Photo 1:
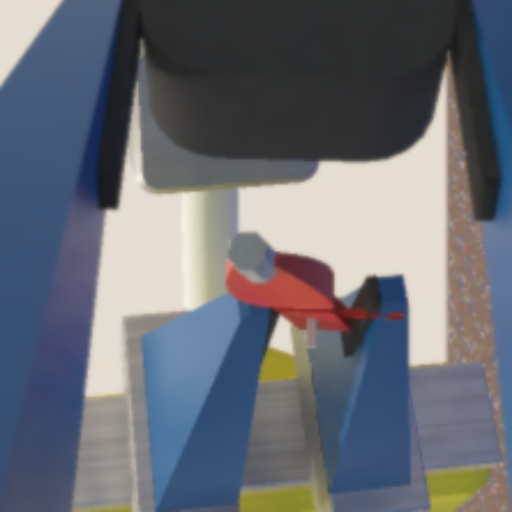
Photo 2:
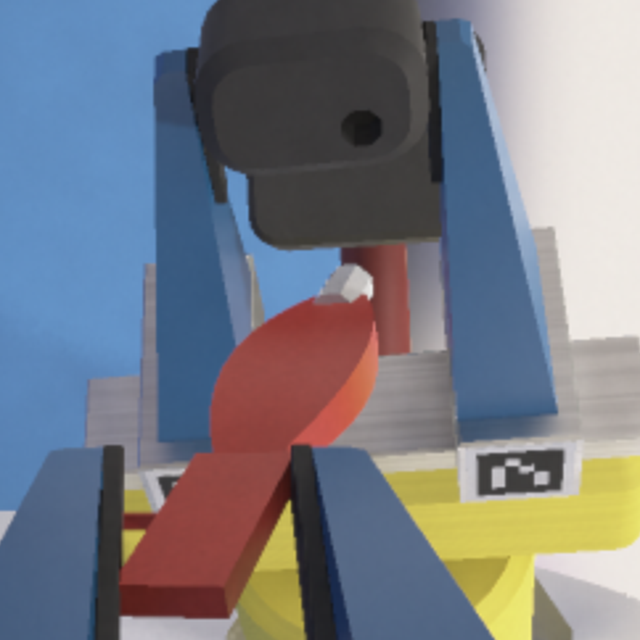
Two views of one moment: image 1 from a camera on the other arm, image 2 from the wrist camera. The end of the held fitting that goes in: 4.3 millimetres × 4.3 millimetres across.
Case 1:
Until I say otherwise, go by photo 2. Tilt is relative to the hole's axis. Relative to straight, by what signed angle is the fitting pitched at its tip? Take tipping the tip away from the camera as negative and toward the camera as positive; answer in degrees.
-14°
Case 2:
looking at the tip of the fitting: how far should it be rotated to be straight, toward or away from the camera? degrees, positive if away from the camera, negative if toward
-14°
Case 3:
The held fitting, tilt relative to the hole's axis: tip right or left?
right
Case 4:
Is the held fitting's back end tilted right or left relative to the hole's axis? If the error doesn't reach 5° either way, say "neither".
left
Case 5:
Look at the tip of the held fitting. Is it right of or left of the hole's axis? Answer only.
left
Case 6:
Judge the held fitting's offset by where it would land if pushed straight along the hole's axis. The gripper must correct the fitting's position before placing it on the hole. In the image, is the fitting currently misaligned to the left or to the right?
To the left
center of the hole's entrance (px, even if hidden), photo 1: x=232, y=110
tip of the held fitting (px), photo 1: x=247, y=251
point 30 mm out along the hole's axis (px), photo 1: x=231, y=252
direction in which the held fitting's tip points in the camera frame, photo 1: [-0.19, -0.37, -0.91]
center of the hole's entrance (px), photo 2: x=361, y=128
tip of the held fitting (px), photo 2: x=350, y=285
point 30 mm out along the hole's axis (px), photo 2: x=368, y=285
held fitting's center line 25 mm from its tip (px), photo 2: x=288, y=393
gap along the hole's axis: 29.9 mm
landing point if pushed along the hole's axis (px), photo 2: x=346, y=128
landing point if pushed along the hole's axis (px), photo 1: x=250, y=109
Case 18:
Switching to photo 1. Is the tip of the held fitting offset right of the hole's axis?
yes
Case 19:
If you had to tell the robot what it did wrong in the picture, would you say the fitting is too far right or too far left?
I'd say it's too far right.
